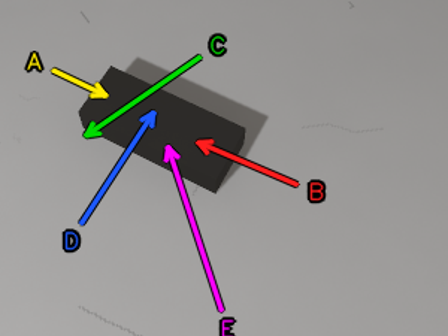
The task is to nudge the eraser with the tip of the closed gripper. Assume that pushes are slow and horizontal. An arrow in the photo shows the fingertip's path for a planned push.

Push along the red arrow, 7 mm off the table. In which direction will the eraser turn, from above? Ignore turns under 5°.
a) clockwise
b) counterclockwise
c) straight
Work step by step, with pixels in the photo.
The push goes from (296, 184) to (198, 142).
In the photo, it goes mostly left.
The center of mass is at (161, 127).
The push's line passes through the center of mass.
Pushing left, through the center of mass, slides it with almost no turn.
Answer: c
